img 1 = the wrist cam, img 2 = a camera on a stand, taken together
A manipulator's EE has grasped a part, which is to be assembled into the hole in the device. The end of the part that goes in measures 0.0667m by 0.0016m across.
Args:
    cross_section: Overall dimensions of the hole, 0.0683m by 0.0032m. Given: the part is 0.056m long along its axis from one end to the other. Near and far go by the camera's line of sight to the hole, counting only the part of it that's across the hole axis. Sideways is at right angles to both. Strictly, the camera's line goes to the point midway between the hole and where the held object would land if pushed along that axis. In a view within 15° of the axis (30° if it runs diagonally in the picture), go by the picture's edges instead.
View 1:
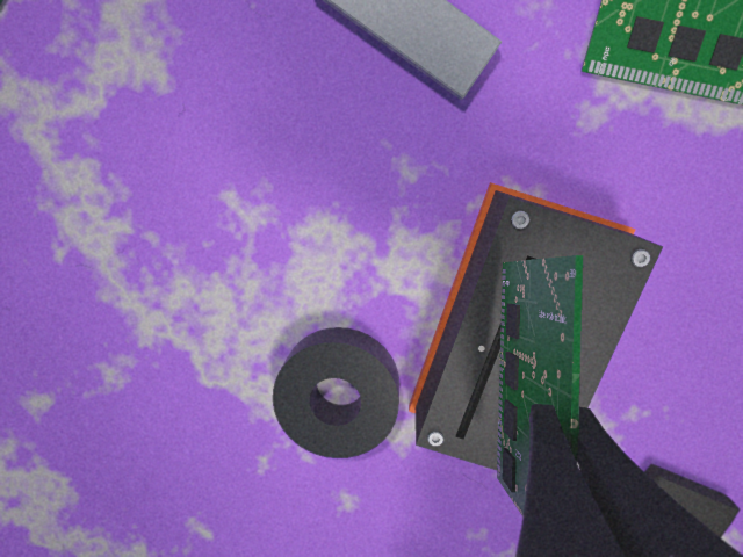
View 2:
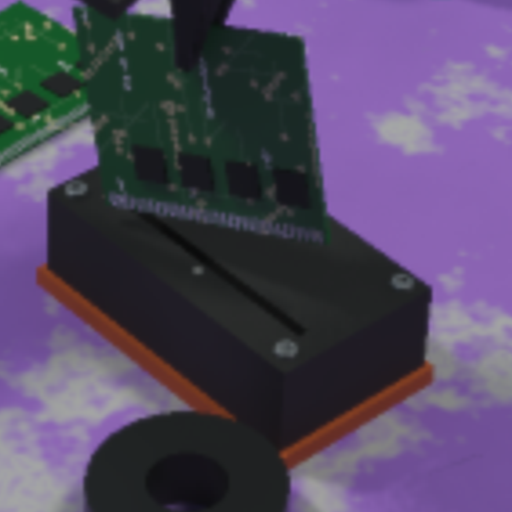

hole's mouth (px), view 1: (493, 352)
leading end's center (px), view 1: (502, 370)
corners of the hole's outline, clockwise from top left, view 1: (527, 255), (536, 258), (463, 439), (455, 436)
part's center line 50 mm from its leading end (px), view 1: (564, 411)
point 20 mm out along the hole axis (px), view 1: (504, 378)
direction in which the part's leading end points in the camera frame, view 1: [-0.02, 0.00, 1.00]
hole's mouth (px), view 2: (211, 264)
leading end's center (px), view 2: (215, 223)
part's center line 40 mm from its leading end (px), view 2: (193, 79)
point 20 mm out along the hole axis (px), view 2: (214, 202)
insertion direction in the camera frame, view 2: [-0.05, 0.81, 0.58]
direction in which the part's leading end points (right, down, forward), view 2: [0.12, 0.90, 0.41]
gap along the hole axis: 13.2 mm
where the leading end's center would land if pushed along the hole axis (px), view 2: (214, 264)
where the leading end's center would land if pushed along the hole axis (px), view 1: (495, 353)

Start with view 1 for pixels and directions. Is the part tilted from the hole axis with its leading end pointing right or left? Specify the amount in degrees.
left, 10°

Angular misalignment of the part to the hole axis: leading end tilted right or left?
left

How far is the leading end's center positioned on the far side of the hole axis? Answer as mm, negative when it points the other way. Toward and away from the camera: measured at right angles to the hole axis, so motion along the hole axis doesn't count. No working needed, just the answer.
0.6

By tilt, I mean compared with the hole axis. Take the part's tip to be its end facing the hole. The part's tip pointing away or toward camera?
away

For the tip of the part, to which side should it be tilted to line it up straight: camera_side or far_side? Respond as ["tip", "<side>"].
["tip", "camera_side"]

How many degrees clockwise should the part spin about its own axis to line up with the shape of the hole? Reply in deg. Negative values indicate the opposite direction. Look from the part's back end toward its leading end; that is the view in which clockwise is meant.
16

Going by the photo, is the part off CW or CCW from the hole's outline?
It's off 16° CCW.

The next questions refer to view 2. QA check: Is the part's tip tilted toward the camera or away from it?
The tip is tilted 11° toward the camera.

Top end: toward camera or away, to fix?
toward
